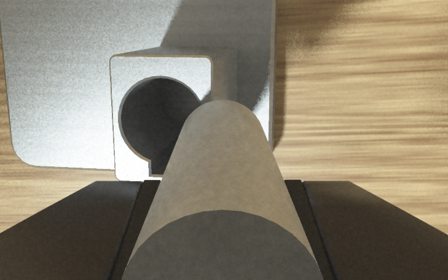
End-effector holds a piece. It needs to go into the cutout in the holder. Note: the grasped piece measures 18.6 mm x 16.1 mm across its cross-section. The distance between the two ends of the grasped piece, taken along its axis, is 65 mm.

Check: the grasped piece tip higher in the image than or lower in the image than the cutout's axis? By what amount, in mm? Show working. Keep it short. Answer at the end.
Leading end at [222, 142], cutout at [161, 121]
Gap along the axis ≈ 3.8 mm
Pushed straight in, it lands at [225, 138]
Its miss has a component of 14.7 px toward the bottom of the picture
Scale that way ≈ 5.01 px/mm
Offset = 14.7 / 5.01 = 2.9 mm
Answer: lower, 2.9 mm
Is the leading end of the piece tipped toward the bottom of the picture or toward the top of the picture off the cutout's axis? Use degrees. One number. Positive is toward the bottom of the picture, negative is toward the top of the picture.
1
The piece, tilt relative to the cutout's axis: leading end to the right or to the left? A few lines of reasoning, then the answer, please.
Leading end at [222, 142]
50 mm back along its center line: [222, 237]
If it were straight, that would be at [149, 241]
The difference has a component of 71.9 px to the right
At about 9.46 px/mm, that's 71.9 / 9.46 = 7.6 mm
Its tail end leans asin(7.6 / 50) = 9° that way, so its leading end points to the left
Answer: left
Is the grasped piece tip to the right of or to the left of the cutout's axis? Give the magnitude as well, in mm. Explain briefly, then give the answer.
Leading end at [222, 142], cutout at [161, 121]
Gap along the axis ≈ 3.8 mm
Pushed straight in, it lands at [225, 138]
Its miss has a component of 63.7 px to the right
Scale that way ≈ 5.0 px/mm
Offset = 63.7 / 5.0 = 12.7 mm
Answer: right, 12.7 mm
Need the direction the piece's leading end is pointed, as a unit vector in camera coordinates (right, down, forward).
[0.00, -0.25, 0.97]
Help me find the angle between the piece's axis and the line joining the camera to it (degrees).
11°
